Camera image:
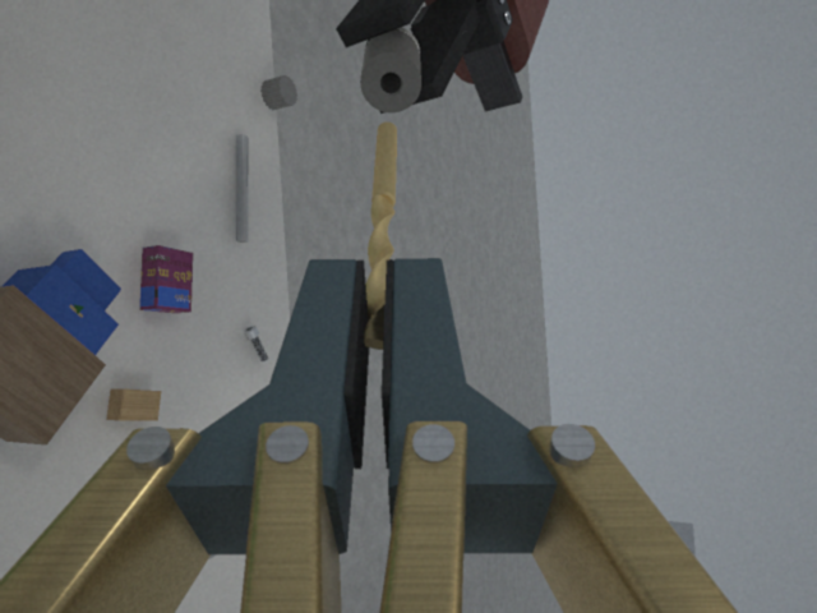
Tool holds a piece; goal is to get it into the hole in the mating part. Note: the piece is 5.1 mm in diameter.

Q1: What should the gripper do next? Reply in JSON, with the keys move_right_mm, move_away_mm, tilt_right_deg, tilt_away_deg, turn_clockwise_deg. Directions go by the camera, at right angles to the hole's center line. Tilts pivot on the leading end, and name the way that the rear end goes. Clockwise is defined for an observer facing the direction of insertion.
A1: {"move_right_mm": 0.3, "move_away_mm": 0.2, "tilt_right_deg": 0, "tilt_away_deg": 0, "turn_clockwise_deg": 0}
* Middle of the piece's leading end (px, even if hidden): [387, 130]
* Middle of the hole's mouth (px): [390, 83]
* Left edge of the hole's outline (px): [380, 83]
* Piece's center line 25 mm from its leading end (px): [384, 183]
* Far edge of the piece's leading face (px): [386, 137]
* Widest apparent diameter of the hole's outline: 22 px
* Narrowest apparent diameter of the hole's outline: 21 px
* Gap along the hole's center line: 29.4 mm
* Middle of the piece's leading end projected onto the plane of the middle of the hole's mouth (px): [389, 83]
